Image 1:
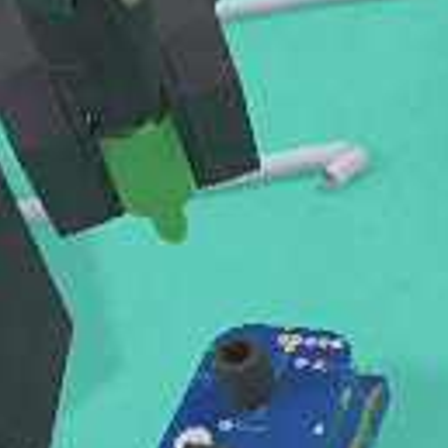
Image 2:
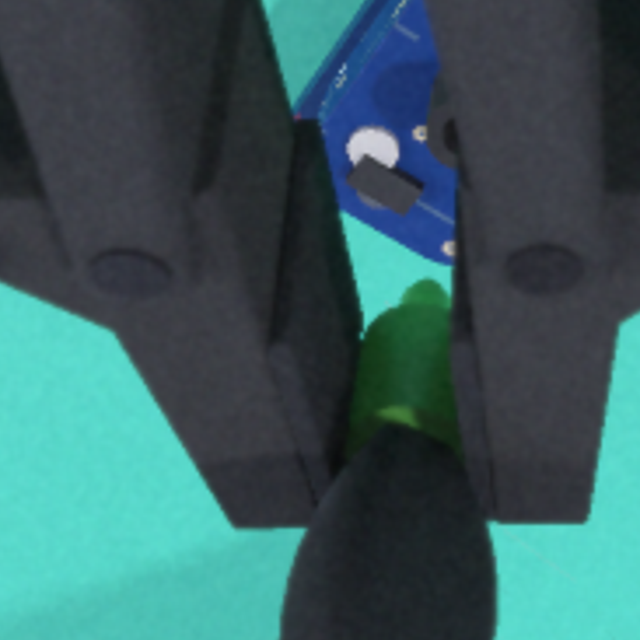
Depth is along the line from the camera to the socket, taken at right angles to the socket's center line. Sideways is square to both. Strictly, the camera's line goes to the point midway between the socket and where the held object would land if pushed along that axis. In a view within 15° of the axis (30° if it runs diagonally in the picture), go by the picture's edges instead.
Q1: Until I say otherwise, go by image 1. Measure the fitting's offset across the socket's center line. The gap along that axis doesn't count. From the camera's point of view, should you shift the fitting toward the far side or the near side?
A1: The far side
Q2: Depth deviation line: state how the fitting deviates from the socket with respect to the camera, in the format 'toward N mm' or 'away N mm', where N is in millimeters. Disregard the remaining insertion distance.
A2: toward 1.1 mm
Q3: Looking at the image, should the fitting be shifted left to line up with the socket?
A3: No
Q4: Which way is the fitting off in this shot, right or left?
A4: It's off to the left.
